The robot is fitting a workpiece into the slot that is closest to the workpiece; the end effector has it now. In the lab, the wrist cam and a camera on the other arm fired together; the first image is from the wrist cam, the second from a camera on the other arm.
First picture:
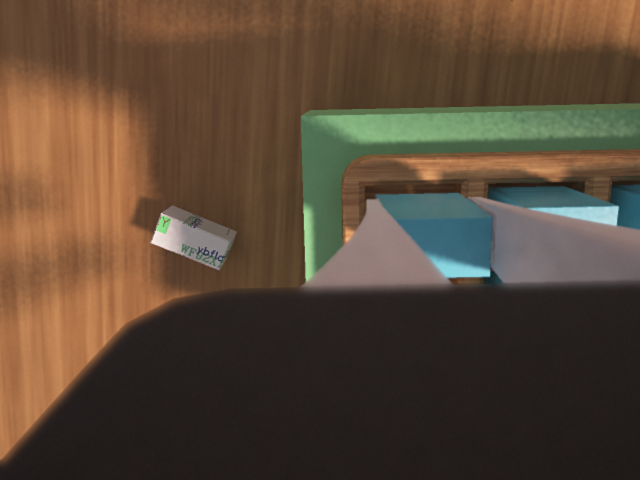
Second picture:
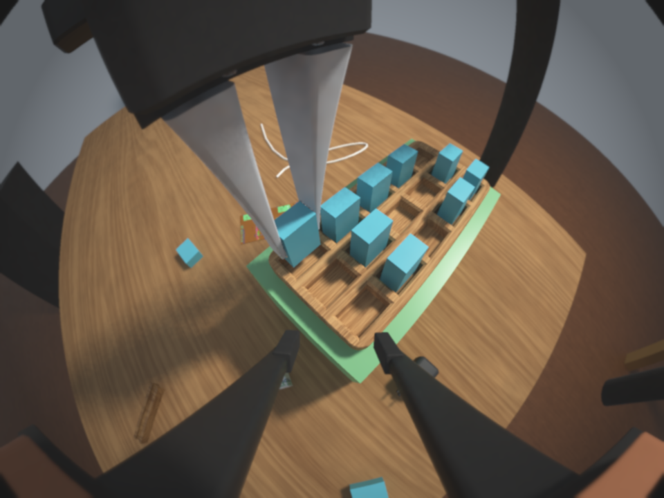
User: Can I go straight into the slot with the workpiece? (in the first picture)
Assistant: Yes. It's lined up and straight, so guide it straight in.
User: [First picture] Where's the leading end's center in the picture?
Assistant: (416,217)
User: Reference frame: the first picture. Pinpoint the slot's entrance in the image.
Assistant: (413,218)
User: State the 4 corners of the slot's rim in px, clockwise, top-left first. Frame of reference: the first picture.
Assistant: (364,186), (462,184), (460,248), (364,250)
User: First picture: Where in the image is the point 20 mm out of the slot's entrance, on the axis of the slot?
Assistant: (423,231)
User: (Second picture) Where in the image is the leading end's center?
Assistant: (300,249)
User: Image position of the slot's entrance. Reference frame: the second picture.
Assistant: (302,254)
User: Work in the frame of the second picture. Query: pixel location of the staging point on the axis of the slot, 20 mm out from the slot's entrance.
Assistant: (298,240)
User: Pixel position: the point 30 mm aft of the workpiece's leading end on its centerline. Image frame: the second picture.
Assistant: (293,226)
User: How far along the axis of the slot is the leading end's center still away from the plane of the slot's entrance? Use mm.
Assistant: 6.4 mm
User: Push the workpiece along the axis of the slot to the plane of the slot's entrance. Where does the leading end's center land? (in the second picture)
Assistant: (301,253)
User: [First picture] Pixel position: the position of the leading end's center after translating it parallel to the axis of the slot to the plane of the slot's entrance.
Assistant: (413,213)
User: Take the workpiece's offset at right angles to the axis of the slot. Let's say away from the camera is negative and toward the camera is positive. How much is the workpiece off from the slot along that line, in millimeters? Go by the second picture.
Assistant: -1.3 mm
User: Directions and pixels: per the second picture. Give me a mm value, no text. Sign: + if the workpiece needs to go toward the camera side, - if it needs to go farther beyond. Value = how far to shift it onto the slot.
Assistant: 1.3
